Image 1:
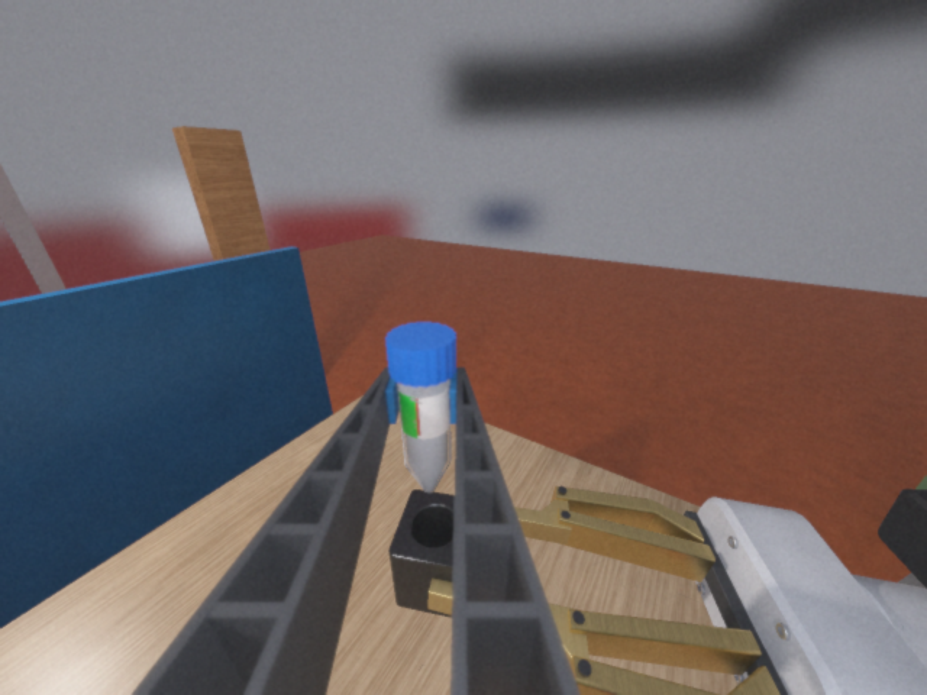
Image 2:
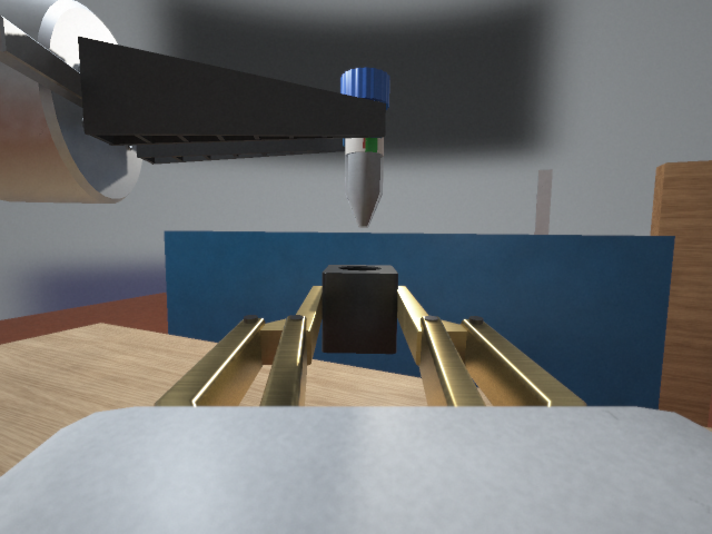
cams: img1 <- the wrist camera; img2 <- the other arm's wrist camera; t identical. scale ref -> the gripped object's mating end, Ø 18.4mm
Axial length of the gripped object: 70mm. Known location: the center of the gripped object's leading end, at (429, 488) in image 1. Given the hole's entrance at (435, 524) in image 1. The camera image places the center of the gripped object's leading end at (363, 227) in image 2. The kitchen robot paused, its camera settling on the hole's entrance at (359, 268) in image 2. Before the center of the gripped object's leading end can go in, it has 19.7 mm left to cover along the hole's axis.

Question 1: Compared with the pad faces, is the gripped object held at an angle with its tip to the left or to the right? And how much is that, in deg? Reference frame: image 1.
0 deg
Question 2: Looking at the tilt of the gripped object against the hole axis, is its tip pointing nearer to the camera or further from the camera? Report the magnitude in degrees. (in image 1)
0 deg
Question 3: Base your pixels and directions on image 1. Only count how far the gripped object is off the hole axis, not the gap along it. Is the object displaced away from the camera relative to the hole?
Yes
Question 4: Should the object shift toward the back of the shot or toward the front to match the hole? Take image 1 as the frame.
Toward the front
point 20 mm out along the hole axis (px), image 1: (433, 491)
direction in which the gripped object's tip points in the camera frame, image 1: [0.00, 0.89, 0.45]
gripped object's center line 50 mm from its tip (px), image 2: (364, 122)
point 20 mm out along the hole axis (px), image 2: (360, 227)
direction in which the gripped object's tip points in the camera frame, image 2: [-0.01, 0.99, 0.11]
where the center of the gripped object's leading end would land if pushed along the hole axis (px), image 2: (362, 267)
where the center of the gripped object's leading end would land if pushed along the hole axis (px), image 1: (431, 520)
